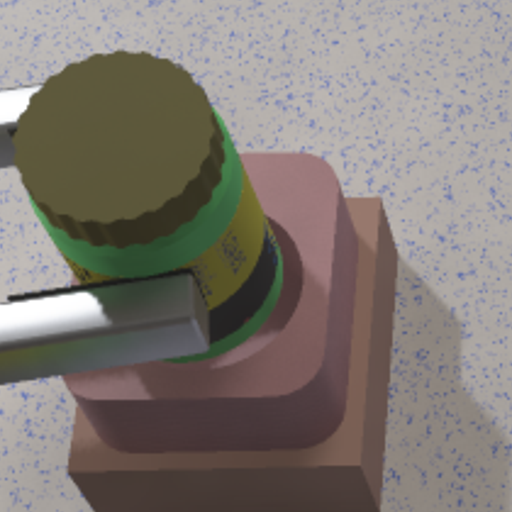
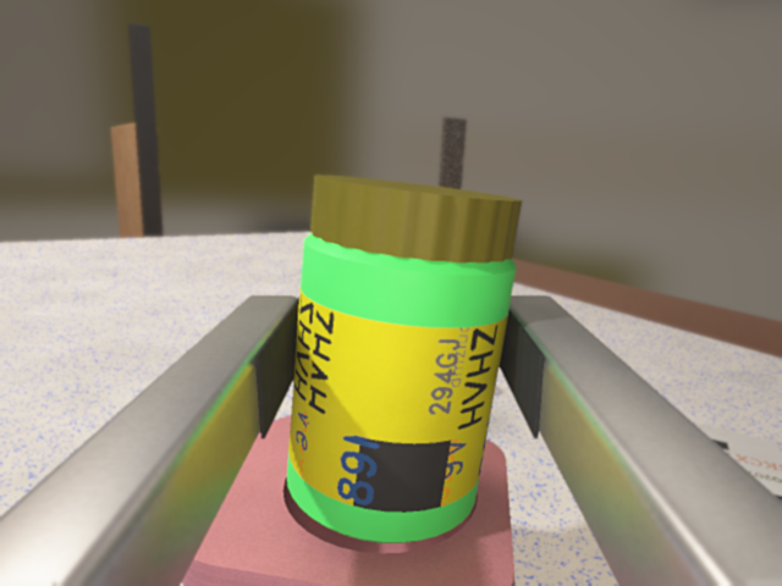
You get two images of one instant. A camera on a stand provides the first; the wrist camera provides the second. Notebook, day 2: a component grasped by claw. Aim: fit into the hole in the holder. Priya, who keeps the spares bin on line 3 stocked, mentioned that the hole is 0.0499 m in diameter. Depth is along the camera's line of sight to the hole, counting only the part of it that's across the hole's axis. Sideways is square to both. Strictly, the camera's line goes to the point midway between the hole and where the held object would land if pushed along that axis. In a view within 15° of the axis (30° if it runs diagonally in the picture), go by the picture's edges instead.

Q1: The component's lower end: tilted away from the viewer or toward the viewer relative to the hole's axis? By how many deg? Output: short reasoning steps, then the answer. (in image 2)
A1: Lower end at (381, 482)
50 mm back along its center line: (405, 291)
If it were straight, that would be at (391, 290)
The difference has a component of 0.1 px away from the viewer
At about 1.04 px/mm, that's 0.1 / 1.04 = 0.1 mm
Its upper end leans asin(0.1 / 50) = 0° that way
So: 0°
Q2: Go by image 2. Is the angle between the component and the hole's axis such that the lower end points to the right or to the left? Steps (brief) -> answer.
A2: Lower end at (381, 482)
50 mm back along its center line: (405, 291)
If it were straight, that would be at (391, 290)
The difference has a component of 14.4 px to the right
At about 4.36 px/mm, that's 14.4 / 4.36 = 3.3 mm
Its upper end leans asin(3.3 / 50) = 4° that way, so its lower end points to the left
So: left
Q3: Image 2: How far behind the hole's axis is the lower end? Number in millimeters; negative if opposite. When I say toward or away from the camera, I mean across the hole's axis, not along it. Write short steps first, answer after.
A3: Image 2: lower end at (381, 482), hole at (381, 483)
Image 1: lower end at (191, 282), hole at (206, 285)
Let g be the gap along the axis, d the offset away from image 2's camera, and s the offset to the right in image 2
s ≈ 0.1 mm
In image 2 it looks 0.3 mm out along the axis: 0.83 g + 0.56 d = 0.3
In image 1 it looks -3.0 mm across the axis (right is positive): 0.95 d - 0.3 s = -3.0
Solving: g = 2.5 mm, d = -3.1 mm
So: -3.1
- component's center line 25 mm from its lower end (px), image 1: (167, 236)
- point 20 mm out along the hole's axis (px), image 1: (187, 244)
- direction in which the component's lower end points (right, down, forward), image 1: [-0.01, 0.41, 0.91]
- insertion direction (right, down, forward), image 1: [0.01, 0.47, 0.88]
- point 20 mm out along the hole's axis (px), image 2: (384, 413)
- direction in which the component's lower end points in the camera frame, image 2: [-0.12, 0.96, 0.24]
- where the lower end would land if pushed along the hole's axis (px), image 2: (381, 491)
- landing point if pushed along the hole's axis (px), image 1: (194, 287)
